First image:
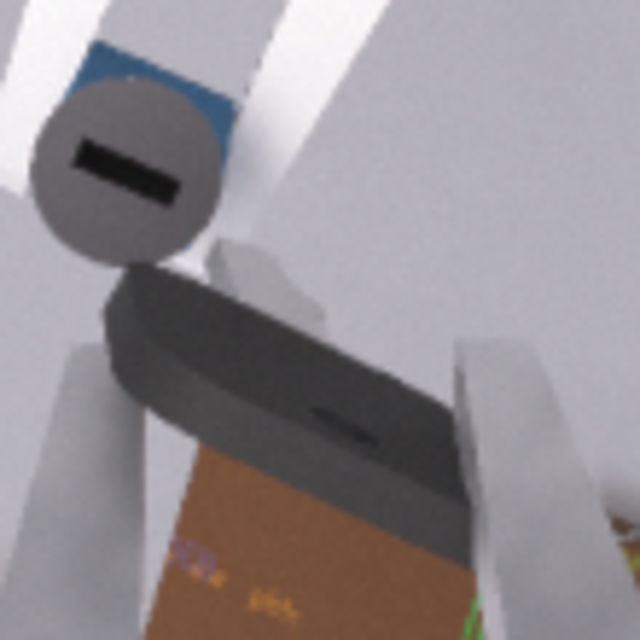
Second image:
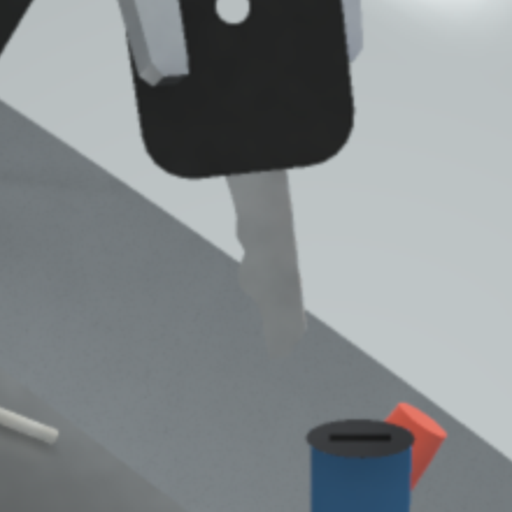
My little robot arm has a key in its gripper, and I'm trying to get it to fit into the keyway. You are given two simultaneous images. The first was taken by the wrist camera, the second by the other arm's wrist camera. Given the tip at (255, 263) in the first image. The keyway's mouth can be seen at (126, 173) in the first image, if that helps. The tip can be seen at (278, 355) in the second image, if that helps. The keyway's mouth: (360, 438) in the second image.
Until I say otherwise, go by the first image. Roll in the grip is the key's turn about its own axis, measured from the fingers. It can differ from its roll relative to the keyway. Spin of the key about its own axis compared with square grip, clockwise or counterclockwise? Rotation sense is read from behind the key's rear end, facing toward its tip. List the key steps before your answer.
Across its tip, its midline runs from (248, 276) to (262, 250)
Square in the fingers, that would run from (255, 278) to (255, 249)
So it's rolled about 28° clockwise
Answer: Clockwise
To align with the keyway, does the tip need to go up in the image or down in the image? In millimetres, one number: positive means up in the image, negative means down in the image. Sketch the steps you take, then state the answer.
Tip at (255, 263), keyway at (126, 173)
Gap along the axis ≈ 10.5 mm
Pushed straight in, it lands at (258, 231)
Its miss has a component of 58.1 px down in the image
Scale that way ≈ 14.45 px/mm
Offset = 58.1 / 14.45 = 4.0 mm
Answer: 4.0
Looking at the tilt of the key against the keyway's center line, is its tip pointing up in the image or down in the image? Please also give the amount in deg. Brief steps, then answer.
Tip at (255, 263)
30 mm back along its center line: (307, 391)
If it were straight, that would be at (245, 379)
The difference has a component of 12.7 px down in the image
At about 17.63 px/mm, that's 12.7 / 17.63 = 0.7 mm
Its rear end leans asin(0.7 / 30) = 1° that way, so its tip points up in the image
Answer: Up, 1°
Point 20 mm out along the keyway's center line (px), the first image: (106, 232)
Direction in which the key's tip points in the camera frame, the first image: [-0.10, -0.27, 0.96]
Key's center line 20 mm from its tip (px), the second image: (257, 191)
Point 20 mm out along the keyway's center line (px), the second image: (362, 277)
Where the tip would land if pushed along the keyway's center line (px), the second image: (279, 438)
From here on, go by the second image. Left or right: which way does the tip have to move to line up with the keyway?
Right
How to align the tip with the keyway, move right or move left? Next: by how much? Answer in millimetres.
Right, 9.8 mm
